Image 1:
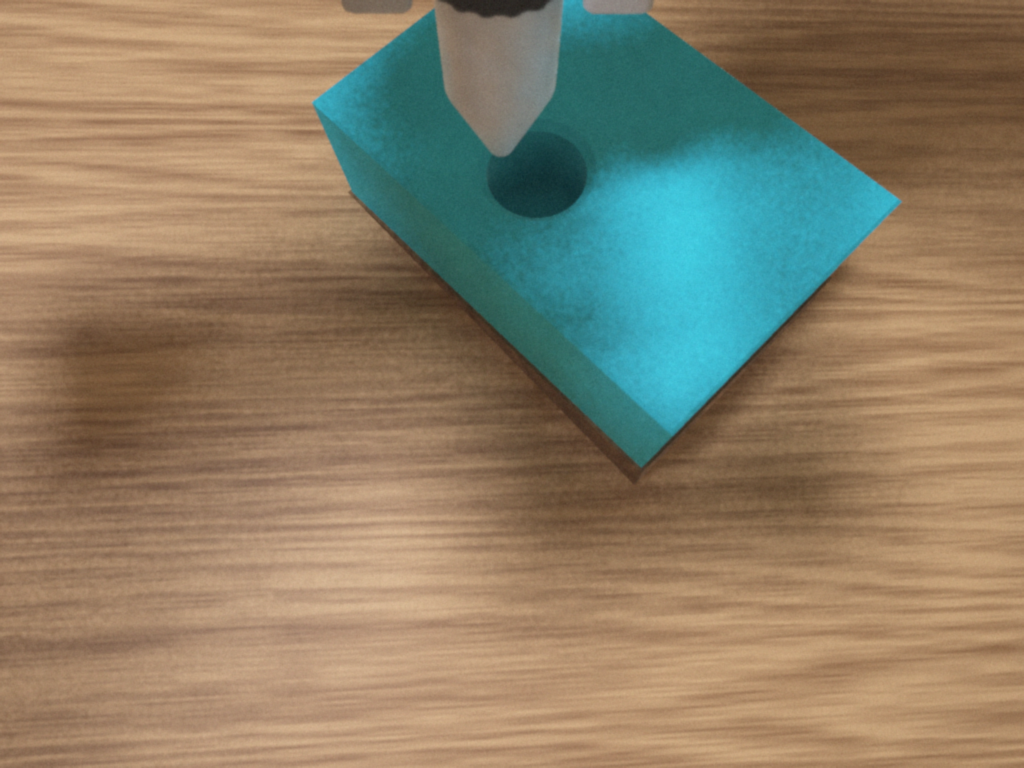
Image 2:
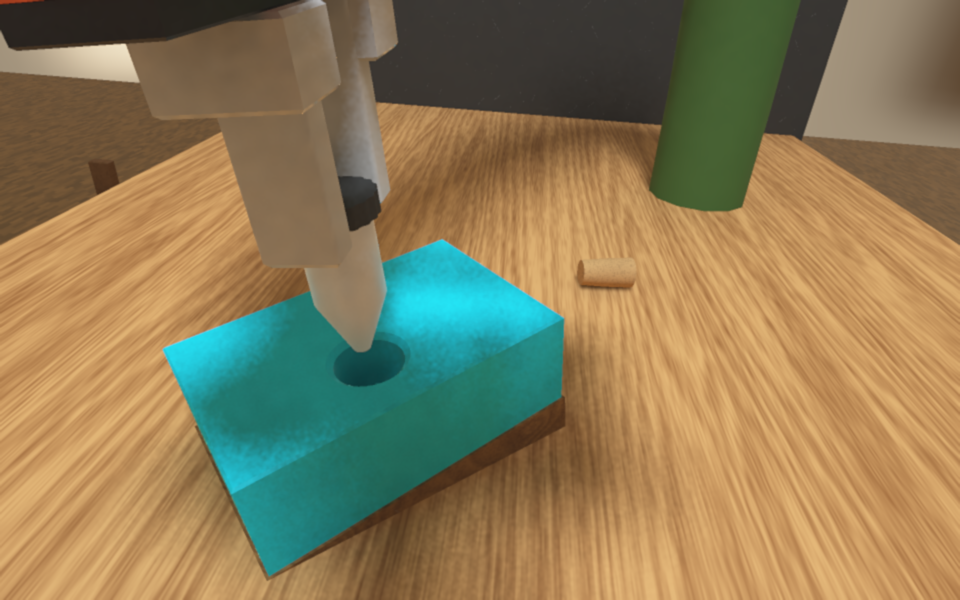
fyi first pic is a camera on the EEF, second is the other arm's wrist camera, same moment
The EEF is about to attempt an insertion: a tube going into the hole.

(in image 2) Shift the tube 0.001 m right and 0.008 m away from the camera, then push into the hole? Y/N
No. Tilt the tube's rear end 2° toward the camera, pivoting on its tip. Then make that move, and push it straight in.
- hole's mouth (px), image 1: (536, 168)
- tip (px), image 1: (501, 146)
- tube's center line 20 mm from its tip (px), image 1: (499, 72)
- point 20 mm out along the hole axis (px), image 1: (537, 106)
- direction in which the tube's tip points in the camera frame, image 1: [0.00, 0.31, 0.95]
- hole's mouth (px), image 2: (368, 357)
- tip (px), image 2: (362, 346)
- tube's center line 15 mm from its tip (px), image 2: (352, 305)
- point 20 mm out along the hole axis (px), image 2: (357, 306)
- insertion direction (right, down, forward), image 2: [0.05, 0.82, 0.57]
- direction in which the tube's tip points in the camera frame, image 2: [0.08, 0.84, 0.54]
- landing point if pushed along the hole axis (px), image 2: (368, 373)
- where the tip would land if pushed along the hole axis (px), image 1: (503, 177)

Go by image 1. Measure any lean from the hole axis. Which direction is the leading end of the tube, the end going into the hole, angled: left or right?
left

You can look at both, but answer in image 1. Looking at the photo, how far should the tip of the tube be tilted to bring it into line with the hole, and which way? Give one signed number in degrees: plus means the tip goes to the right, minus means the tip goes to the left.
2°
